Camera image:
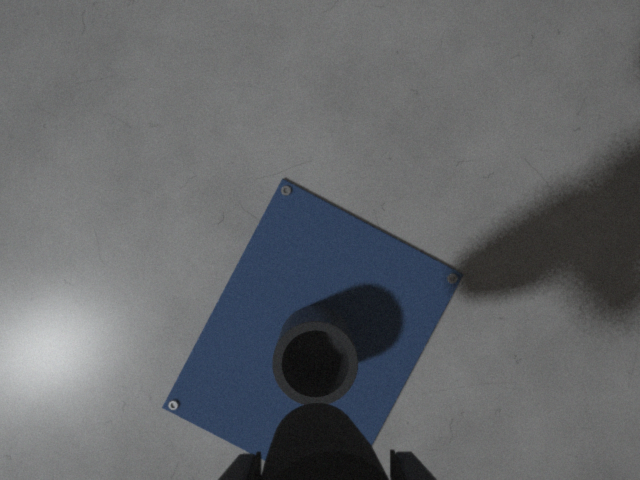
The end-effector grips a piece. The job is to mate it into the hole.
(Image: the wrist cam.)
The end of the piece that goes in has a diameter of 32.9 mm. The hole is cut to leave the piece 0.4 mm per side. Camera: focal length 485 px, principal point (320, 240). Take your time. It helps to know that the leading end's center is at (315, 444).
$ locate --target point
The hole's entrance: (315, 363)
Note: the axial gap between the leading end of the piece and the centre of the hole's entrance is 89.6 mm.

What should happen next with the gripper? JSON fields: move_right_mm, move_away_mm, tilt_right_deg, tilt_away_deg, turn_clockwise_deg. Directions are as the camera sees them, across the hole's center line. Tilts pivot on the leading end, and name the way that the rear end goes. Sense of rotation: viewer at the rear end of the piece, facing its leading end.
{"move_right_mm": 0.0, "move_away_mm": 0.0, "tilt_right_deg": -5, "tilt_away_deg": -3, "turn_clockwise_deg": 0}
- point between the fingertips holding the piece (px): (325, 474)
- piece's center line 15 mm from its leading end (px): (320, 470)
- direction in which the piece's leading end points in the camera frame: [-0.09, -0.08, 0.99]
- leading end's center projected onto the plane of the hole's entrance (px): (315, 363)
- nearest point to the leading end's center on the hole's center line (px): (315, 444)
